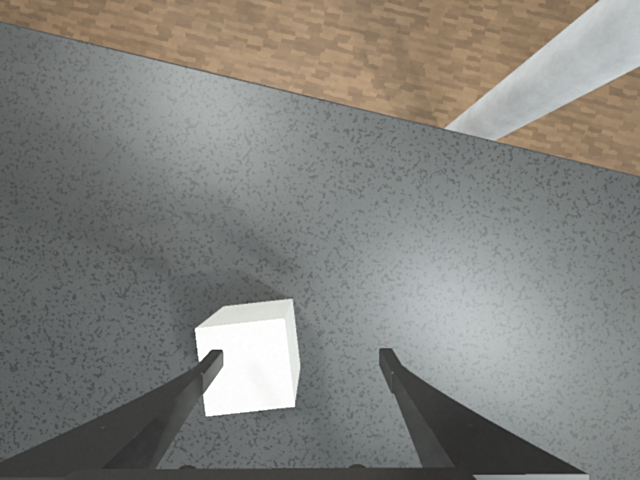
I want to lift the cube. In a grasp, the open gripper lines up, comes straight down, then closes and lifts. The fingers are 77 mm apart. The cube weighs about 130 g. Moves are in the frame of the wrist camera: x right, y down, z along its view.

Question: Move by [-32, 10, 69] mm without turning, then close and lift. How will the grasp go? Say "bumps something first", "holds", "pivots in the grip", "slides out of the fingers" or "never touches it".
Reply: holds
